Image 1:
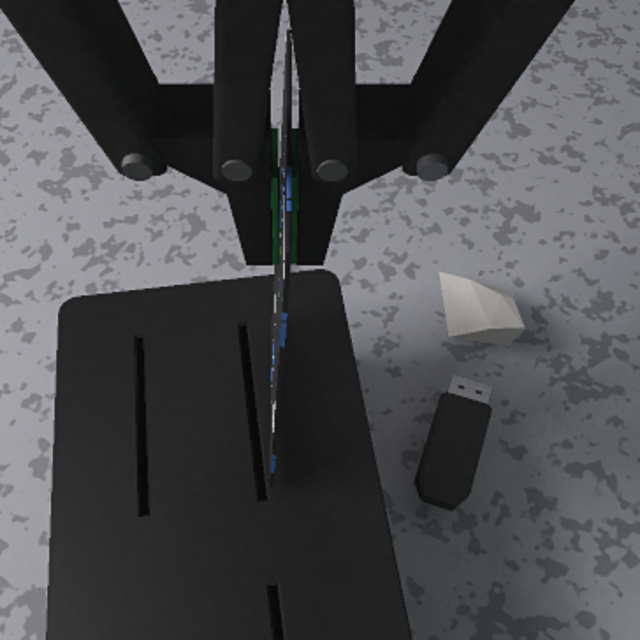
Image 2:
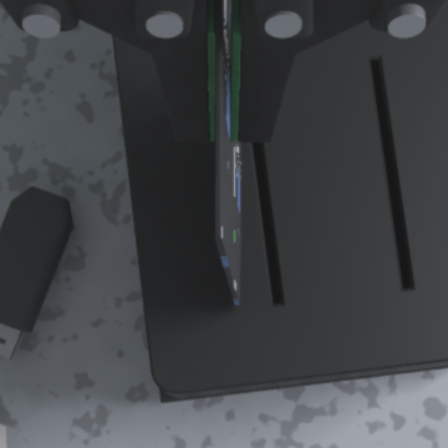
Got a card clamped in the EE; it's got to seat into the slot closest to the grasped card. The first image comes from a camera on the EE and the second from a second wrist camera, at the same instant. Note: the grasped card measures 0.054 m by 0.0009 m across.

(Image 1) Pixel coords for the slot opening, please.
x=252, y=405

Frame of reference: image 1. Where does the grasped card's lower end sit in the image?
x=272, y=396

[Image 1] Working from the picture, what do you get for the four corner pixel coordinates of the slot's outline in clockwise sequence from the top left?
x=239, y=325, x=246, y=324, x=267, y=497, x=259, y=498

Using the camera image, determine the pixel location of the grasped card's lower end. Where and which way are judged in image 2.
x=238, y=192

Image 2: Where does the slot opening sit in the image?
x=262, y=186

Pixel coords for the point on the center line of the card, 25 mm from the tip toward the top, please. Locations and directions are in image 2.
x=234, y=162

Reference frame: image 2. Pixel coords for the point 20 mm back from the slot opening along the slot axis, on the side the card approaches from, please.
x=268, y=160

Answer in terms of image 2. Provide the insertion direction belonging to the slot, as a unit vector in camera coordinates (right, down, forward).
[-0.02, 0.09, 1.00]

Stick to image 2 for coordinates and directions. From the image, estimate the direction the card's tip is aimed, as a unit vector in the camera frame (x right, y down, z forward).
[0.05, 0.08, 1.00]

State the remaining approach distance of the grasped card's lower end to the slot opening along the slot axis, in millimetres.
2 mm

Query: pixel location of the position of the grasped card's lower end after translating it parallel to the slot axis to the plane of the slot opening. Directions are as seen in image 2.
x=238, y=194

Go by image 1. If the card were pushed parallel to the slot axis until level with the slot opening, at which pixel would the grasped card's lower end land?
x=272, y=399

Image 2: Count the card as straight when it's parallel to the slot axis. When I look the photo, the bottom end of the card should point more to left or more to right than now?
left

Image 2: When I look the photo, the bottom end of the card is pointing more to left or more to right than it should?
right

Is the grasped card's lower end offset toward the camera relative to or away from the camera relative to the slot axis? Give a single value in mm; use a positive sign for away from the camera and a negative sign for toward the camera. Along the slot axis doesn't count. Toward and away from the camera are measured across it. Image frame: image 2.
-3

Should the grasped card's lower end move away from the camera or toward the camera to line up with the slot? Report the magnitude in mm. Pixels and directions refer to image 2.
3 mm away

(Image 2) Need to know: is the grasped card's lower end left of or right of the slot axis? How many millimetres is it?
5 mm left

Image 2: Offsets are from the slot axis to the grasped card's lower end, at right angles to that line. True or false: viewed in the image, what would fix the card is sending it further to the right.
True

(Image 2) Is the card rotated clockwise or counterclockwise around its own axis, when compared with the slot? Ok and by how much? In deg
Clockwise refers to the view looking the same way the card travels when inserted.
7 degrees clockwise

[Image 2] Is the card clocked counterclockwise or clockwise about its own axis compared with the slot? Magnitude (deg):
7 degrees clockwise

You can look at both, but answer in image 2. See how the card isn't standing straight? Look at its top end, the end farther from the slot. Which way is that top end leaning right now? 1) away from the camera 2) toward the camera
2

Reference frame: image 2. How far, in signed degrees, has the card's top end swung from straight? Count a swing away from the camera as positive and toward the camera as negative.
-2°

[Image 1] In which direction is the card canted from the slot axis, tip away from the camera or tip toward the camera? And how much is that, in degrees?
1 degree toward

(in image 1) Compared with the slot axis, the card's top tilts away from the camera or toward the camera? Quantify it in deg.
1 degree away

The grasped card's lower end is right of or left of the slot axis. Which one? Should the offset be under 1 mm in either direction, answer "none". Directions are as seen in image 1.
right

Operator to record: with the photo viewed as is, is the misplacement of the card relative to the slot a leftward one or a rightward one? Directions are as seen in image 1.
Rightward

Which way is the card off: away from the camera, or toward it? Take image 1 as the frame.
away

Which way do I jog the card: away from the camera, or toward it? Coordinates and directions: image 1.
toward
